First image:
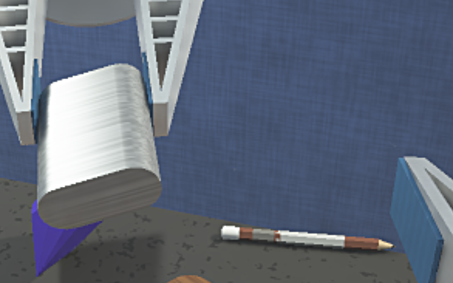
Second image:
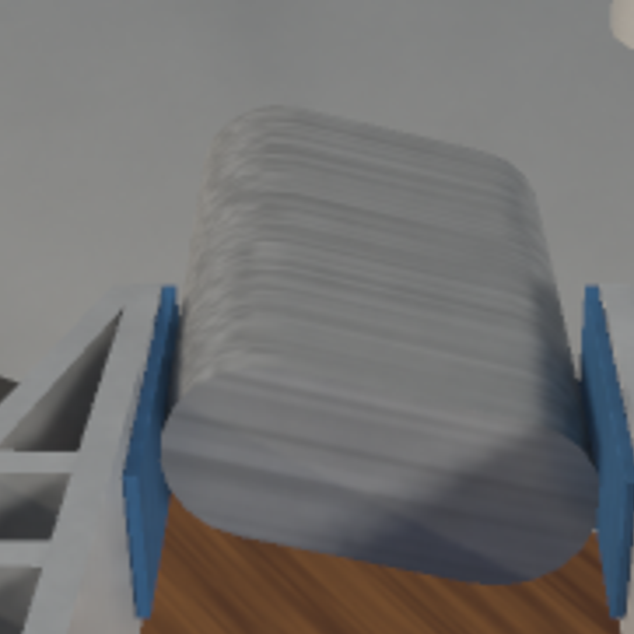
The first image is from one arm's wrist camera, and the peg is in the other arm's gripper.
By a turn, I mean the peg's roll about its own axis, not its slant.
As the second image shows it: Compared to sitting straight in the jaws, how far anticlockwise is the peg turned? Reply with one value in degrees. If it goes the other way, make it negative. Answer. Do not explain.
-15

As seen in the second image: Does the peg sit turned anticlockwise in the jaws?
no

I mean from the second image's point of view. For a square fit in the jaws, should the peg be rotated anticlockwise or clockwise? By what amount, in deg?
15° anticlockwise

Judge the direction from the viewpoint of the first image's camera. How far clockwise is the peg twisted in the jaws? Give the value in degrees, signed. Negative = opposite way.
-15
